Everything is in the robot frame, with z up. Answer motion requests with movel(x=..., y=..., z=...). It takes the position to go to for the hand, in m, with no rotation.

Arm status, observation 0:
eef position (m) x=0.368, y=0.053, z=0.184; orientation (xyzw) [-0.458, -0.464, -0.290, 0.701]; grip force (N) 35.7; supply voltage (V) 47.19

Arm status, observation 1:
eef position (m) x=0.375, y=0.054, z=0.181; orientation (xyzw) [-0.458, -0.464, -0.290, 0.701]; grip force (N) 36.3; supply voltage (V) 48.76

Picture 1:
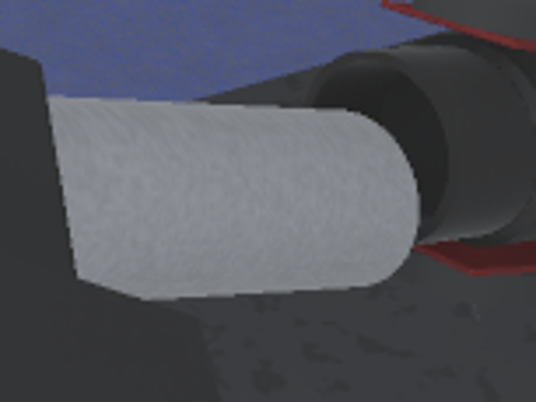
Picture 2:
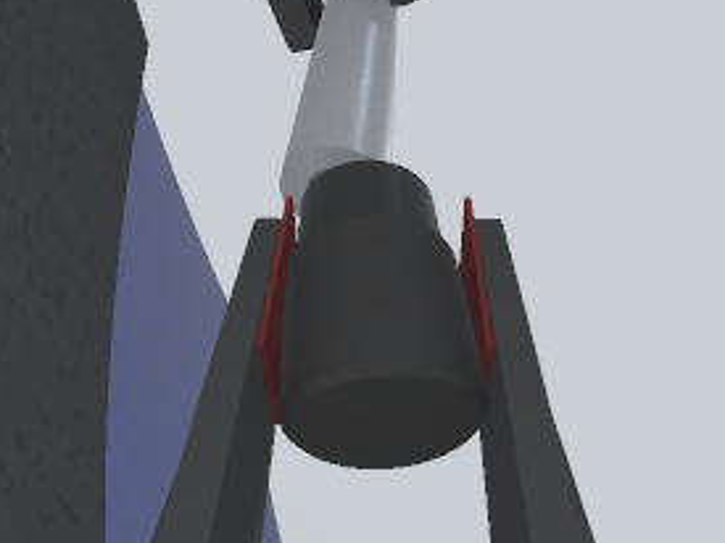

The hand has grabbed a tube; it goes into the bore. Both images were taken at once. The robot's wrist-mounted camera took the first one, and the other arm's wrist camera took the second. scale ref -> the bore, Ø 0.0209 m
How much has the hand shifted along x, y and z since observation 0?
x=0.007, y=0.001, z=-0.003

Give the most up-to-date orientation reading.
[-0.458, -0.464, -0.290, 0.701]
